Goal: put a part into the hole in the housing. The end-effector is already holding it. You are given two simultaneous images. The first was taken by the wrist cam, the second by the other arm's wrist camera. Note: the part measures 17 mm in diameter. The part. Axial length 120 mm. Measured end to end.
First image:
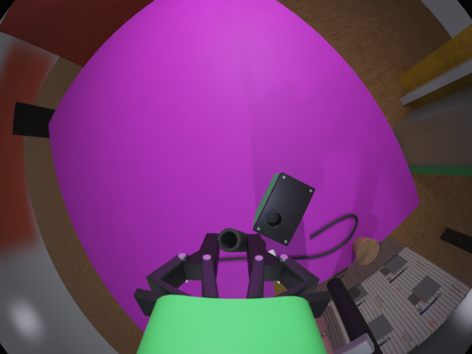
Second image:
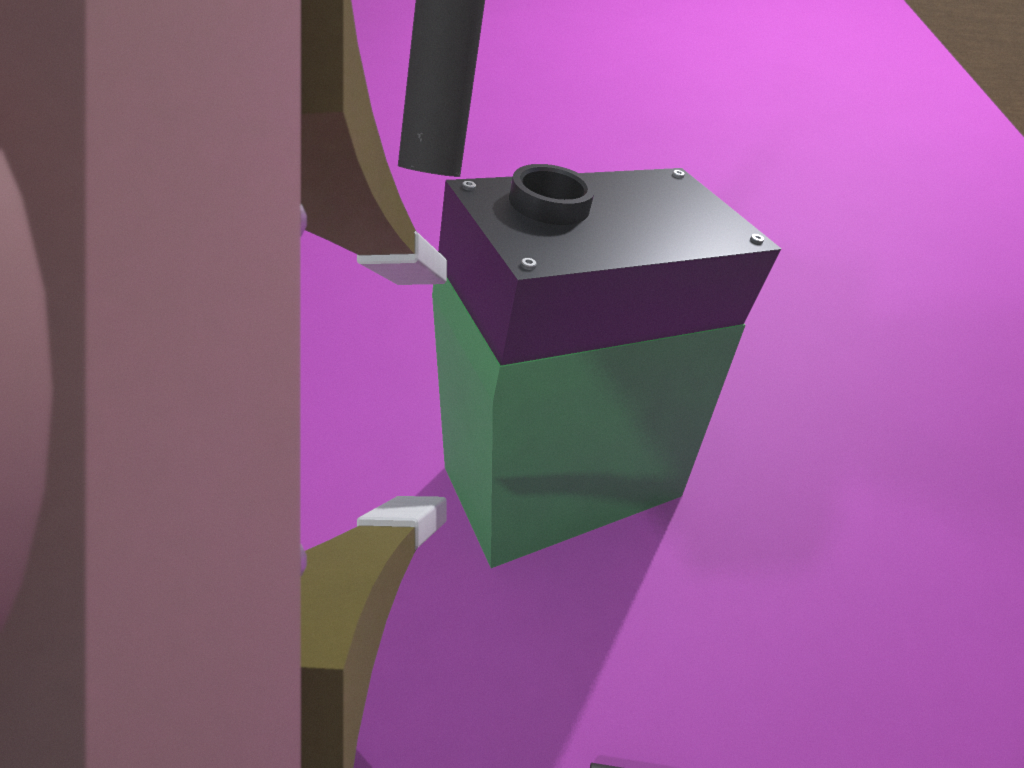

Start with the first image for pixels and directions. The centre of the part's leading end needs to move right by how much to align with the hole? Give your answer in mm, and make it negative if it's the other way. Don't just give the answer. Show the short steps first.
Tip at (259, 244), hole at (274, 219)
Gap along the axis ≈ 4.2 mm
Pushed straight in, it lands at (259, 244)
Its miss has a component of 14.4 px left
Scale that way ≈ 0.75 px/mm
Offset = 14.4 / 0.75 = 19.2 mm
Answer: +19.2

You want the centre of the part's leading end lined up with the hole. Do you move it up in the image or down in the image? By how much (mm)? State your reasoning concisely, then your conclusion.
Tip at (259, 244), hole at (274, 219)
Gap along the axis ≈ 4.2 mm
Pushed straight in, it lands at (259, 244)
Its miss has a component of 24.1 px down in the image
Scale that way ≈ 0.73 px/mm
Offset = 24.1 / 0.73 = 33.0 mm
Answer: Up, 33.0 mm

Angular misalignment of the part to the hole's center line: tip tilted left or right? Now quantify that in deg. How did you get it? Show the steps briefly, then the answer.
Tip at (259, 244)
50 mm back along its center line: (251, 243)
If it were straight, that would be at (261, 257)
The difference has a component of 10.2 px left
At about 0.95 px/mm, that's 10.2 / 0.95 = 10.7 mm
Its back end leans asin(10.7 / 50) = 12° that way, so its tip points right
Answer: Right, 12 degrees

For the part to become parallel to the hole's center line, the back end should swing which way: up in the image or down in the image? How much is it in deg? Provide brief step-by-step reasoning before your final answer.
Tip at (259, 244)
50 mm back along its center line: (251, 243)
If it were straight, that would be at (261, 257)
The difference has a component of 13.2 px up in the image
At about 0.89 px/mm, that's 13.2 / 0.89 = 14.8 mm
Its back end leans asin(14.8 / 50) = 17° that way, so its tip points down in the image
Answer: Down, 17 degrees
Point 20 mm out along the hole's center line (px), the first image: (276, 222)
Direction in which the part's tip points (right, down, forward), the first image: [0.30, 0.36, 0.88]
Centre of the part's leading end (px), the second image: (429, 171)
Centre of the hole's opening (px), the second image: (554, 182)
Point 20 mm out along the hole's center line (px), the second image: (569, 114)
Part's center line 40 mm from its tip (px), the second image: (450, 4)
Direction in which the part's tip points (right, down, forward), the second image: [-0.17, 0.92, 0.36]
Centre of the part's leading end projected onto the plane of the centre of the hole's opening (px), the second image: (428, 185)
